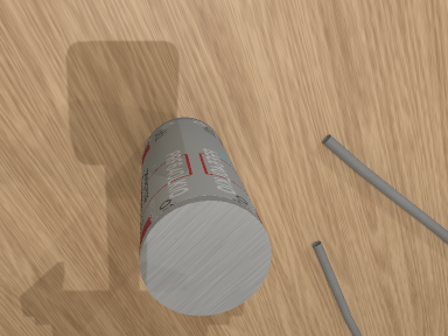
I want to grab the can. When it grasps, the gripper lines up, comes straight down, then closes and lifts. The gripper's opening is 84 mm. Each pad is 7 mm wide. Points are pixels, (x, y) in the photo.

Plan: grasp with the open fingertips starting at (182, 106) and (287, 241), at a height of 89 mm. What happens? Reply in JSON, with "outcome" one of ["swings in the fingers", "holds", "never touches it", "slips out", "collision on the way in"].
{"outcome": "slips out"}
